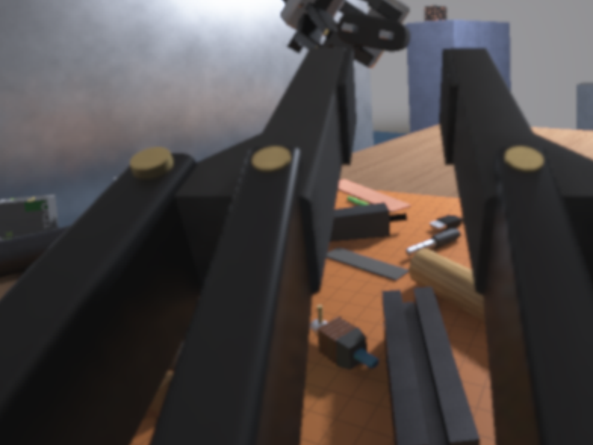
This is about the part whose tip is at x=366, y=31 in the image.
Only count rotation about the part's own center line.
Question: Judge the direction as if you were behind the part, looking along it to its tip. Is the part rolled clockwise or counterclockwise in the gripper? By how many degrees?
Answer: 22° clockwise
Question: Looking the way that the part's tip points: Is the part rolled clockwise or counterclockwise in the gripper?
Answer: Clockwise
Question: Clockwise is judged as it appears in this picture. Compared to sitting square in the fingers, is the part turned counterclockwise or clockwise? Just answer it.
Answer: Counterclockwise
